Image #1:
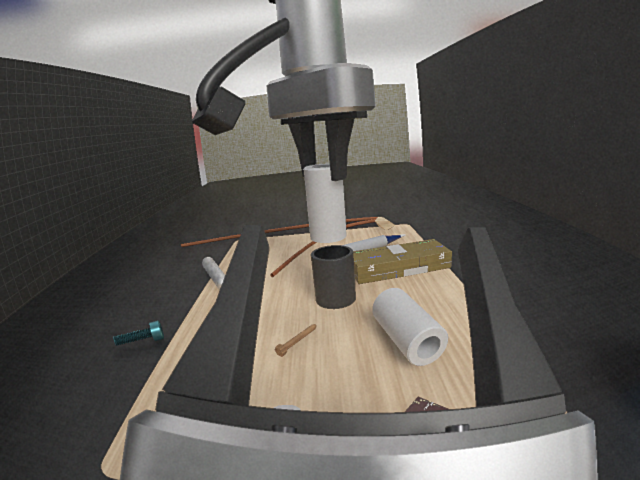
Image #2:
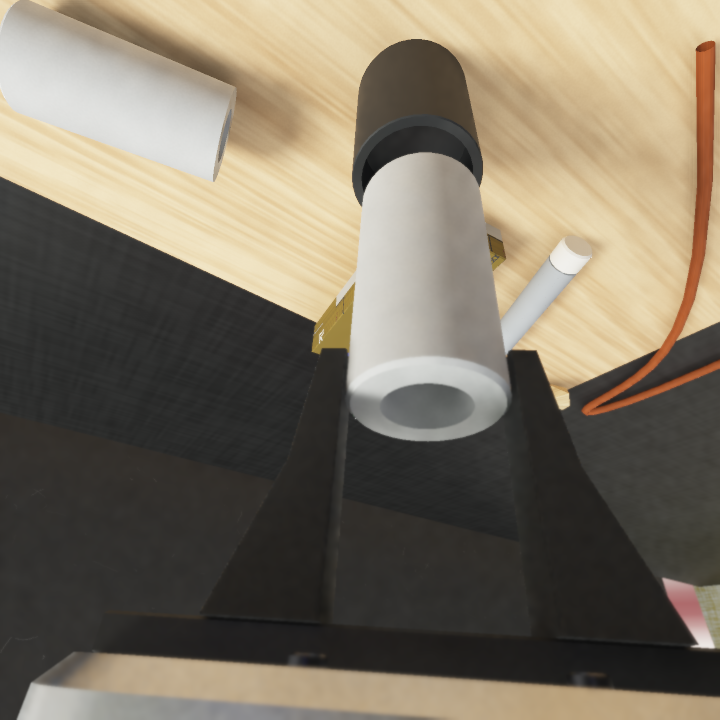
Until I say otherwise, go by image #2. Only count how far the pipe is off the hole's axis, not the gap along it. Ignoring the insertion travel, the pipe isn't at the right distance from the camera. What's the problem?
It's too close to the camera.
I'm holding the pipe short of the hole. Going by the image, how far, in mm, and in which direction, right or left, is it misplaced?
0.7 mm, right
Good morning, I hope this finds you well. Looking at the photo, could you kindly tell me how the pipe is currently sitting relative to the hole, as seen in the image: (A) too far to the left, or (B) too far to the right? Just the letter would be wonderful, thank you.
B
